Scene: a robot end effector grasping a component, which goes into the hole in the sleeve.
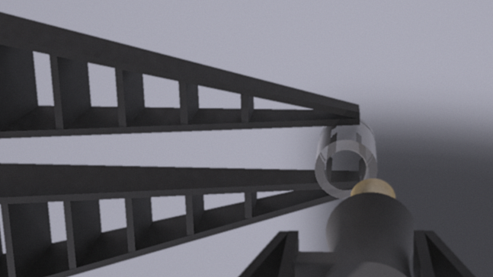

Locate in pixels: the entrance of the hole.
(346, 169)
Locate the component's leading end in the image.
(372, 196)
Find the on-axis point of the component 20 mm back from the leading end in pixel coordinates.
(370, 239)
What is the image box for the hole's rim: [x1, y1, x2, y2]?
[325, 150, 366, 188]
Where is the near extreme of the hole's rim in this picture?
(345, 150)
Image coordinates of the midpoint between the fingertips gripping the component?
(356, 250)
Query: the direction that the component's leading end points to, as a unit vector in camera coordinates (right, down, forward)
[0.05, -0.26, 0.96]
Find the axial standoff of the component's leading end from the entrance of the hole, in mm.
24.2
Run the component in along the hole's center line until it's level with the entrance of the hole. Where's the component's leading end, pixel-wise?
(370, 160)
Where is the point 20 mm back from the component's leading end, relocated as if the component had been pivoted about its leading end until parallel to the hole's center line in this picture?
(375, 235)
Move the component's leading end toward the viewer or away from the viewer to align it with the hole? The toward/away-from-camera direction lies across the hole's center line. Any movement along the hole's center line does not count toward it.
away
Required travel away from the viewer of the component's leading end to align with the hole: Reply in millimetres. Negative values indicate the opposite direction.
2.4
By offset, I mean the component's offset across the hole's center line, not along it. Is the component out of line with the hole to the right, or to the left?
right
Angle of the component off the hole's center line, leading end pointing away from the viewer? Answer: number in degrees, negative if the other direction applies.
-2
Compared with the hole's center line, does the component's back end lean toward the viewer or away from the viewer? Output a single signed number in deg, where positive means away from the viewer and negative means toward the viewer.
2
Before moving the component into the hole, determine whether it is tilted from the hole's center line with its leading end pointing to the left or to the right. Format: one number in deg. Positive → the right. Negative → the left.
2
